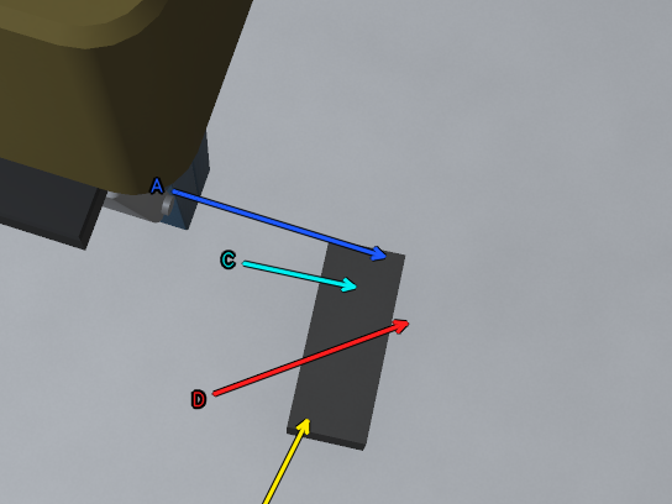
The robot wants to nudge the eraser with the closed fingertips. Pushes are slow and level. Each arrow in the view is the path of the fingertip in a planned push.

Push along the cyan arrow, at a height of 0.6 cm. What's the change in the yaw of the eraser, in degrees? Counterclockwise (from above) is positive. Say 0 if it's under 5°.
-29
